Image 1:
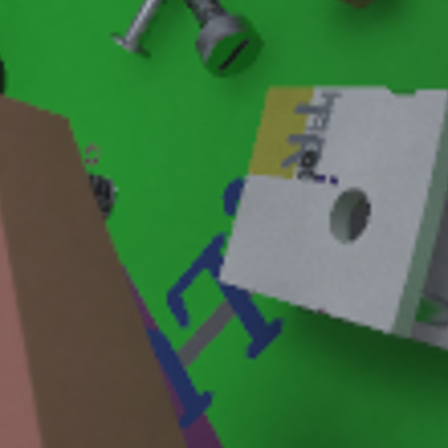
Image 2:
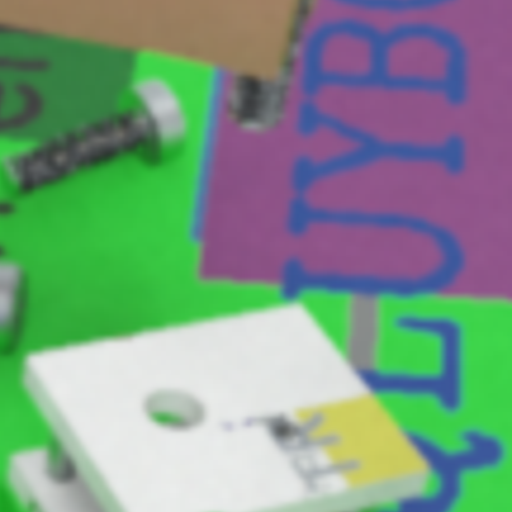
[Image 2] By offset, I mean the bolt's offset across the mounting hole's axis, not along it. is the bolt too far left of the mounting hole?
no
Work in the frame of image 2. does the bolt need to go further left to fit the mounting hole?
yes
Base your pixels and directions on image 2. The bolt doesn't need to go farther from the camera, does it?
No, it doesn't.
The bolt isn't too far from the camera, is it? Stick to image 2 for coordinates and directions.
Yes, it is.
